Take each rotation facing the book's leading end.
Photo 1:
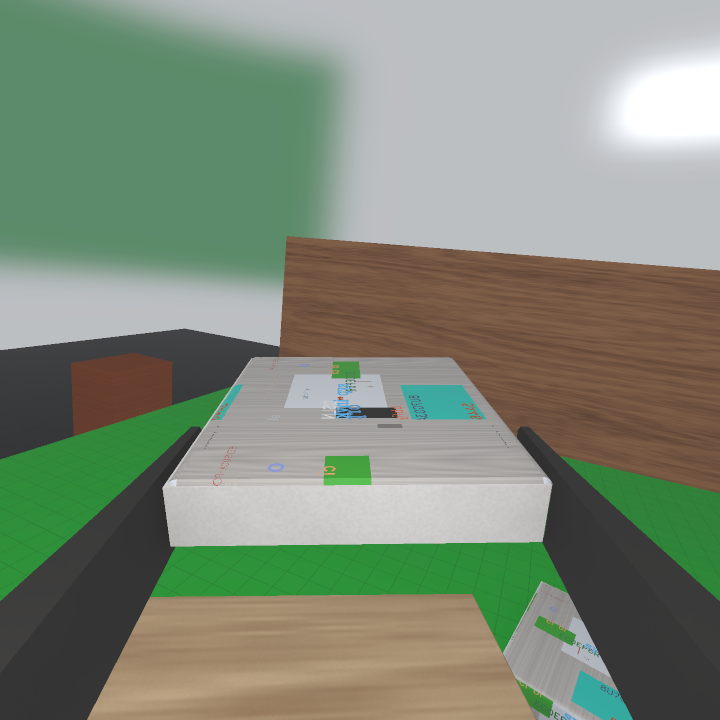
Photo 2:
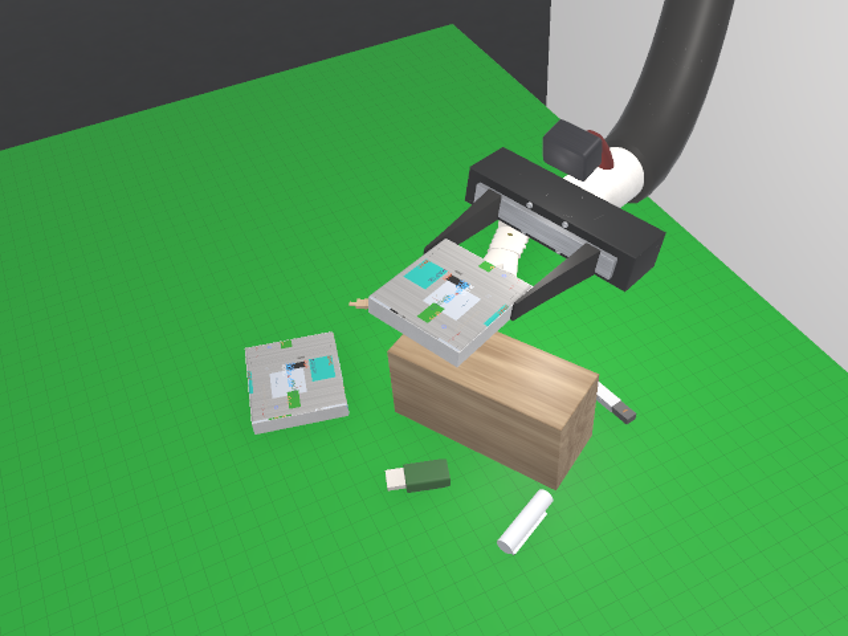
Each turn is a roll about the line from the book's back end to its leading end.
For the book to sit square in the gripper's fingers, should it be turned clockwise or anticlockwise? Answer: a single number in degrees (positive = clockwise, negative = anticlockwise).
1
